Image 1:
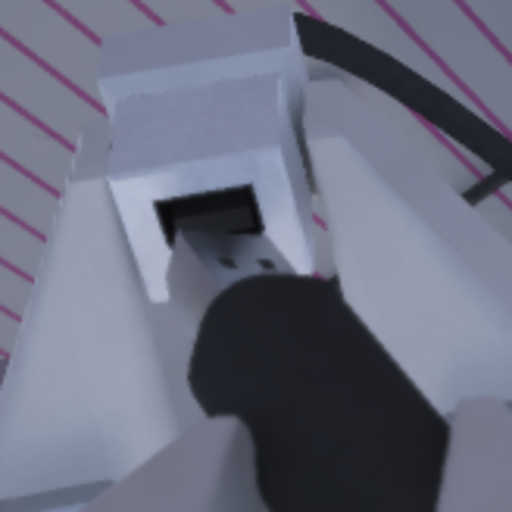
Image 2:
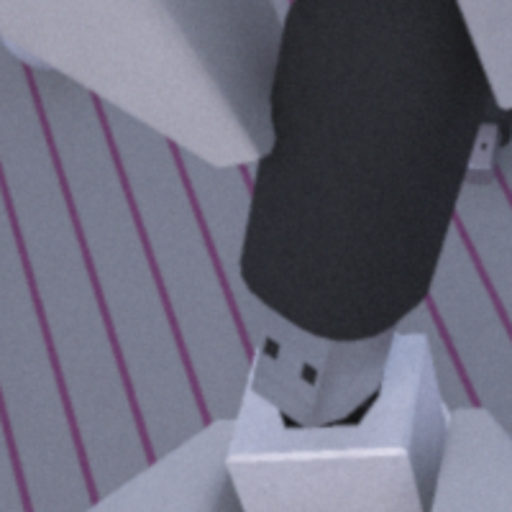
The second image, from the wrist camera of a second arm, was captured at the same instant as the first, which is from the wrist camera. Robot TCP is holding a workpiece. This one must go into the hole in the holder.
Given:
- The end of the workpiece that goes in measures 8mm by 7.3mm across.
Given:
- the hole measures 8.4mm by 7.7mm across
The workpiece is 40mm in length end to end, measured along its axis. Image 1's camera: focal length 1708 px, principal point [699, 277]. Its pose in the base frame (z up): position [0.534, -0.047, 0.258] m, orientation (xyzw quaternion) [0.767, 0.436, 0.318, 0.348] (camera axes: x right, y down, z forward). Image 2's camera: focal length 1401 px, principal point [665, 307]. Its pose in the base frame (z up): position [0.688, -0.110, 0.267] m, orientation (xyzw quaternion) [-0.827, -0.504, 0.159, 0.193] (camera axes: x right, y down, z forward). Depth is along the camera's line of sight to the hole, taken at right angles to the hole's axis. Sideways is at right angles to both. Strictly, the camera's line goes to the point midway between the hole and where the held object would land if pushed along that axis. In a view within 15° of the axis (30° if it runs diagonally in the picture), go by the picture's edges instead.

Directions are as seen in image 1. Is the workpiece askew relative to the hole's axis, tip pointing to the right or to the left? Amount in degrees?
Left, 21 degrees
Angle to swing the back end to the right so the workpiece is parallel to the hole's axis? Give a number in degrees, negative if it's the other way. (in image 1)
-21
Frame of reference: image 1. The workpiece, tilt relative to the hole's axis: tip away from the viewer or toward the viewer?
Away
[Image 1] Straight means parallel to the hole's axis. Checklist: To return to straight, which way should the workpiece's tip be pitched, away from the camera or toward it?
The tip should be pitched 6° toward the camera.
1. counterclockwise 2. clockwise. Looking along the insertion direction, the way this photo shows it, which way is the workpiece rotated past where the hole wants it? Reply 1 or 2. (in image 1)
2
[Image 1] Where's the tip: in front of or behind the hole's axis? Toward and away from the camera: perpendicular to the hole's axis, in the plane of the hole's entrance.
Behind
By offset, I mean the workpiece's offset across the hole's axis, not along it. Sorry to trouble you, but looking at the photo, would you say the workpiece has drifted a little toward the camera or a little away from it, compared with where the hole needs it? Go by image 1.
away
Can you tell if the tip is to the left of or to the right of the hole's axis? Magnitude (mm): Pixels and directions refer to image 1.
0.0 mm
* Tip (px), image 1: [212, 270]
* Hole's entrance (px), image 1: [213, 228]
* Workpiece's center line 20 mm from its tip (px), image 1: [303, 393]
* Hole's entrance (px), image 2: [329, 392]
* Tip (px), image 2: [309, 386]
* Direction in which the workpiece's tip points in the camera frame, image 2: [-0.33, 0.70, 0.63]
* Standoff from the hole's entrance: 2.9 mm
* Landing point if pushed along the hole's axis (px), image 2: [317, 412]
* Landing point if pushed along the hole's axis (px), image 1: [212, 250]
